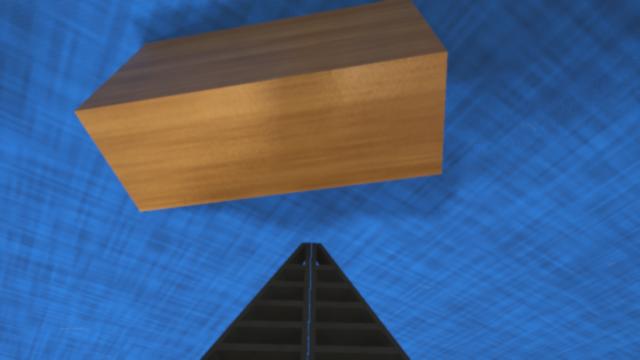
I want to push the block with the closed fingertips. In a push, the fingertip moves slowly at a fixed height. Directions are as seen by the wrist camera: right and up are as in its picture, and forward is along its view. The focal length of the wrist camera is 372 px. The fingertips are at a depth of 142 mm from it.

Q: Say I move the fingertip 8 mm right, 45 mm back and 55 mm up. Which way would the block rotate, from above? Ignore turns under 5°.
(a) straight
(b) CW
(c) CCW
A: c

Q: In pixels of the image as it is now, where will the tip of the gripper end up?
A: (338, 73)

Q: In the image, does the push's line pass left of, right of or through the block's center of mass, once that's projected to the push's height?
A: Right of it

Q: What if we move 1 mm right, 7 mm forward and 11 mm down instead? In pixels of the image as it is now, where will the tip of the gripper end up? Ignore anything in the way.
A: (314, 274)

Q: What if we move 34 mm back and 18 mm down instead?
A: (308, 334)

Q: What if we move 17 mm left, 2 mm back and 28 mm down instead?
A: (266, 325)

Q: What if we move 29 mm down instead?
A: (311, 327)

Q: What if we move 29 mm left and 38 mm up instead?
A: (234, 152)

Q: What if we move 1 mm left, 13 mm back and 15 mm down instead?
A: (307, 300)
